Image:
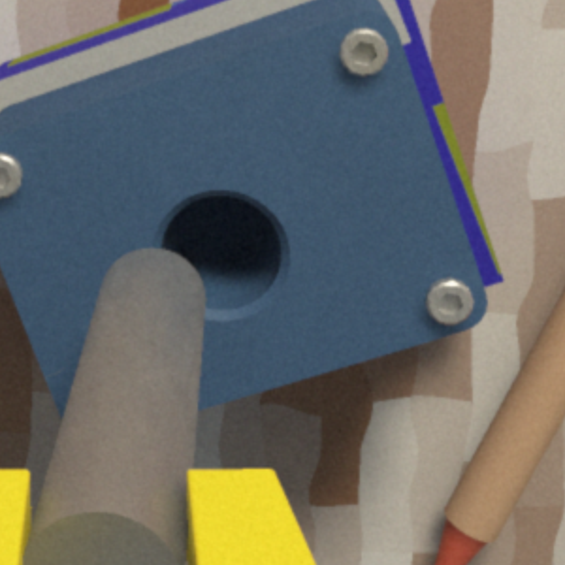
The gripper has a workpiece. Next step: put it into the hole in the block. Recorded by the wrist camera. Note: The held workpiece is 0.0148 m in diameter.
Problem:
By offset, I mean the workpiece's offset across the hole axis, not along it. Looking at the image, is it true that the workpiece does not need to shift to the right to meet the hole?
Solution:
No

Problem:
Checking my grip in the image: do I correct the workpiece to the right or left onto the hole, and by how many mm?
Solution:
Right, 9 mm

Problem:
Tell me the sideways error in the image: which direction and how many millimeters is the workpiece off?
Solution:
Left, 9 mm

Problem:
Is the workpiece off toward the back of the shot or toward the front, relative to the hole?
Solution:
Toward the back

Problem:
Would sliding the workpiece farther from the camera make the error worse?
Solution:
Yes
